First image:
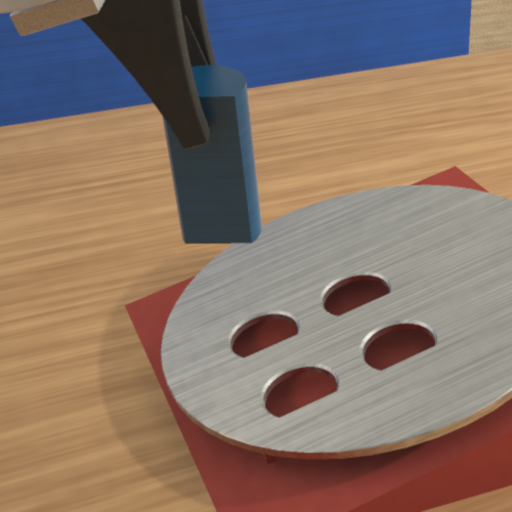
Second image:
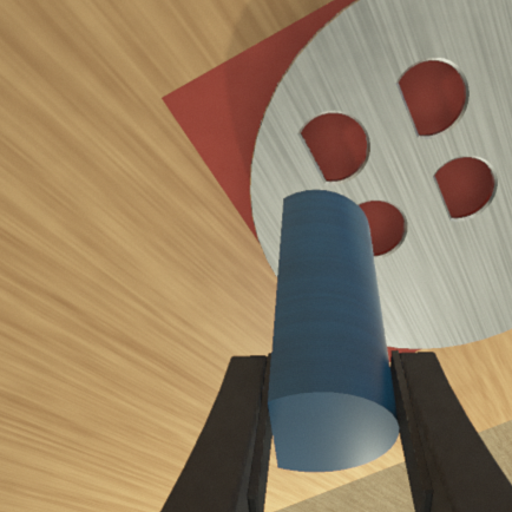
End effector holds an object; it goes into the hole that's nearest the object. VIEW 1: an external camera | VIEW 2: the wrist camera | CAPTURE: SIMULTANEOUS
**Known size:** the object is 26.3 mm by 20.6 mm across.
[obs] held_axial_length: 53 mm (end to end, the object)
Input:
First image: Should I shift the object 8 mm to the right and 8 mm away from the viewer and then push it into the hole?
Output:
No. Tilt the object's tail end 9° to the left and 5° away from the viewer, pivoting on its tip. Twist it 26° anticlockwise, as seen from its tail end. Then make that move, and slide it straight in.
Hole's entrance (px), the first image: [299, 390]
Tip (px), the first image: [221, 230]
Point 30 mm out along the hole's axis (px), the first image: [279, 327]
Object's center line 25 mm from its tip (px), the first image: [213, 165]
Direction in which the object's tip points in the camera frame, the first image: [0.05, 0.82, 0.57]
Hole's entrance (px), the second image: [332, 149]
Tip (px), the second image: [316, 234]
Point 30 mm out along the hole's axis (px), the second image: [339, 177]
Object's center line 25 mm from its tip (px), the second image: [317, 309]
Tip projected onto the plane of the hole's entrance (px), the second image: [306, 136]
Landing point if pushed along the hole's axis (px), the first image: [282, 410]
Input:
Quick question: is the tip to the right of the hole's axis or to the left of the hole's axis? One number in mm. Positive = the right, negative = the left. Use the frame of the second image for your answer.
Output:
-9
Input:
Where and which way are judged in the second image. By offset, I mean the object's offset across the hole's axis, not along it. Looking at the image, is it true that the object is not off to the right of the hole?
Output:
Yes
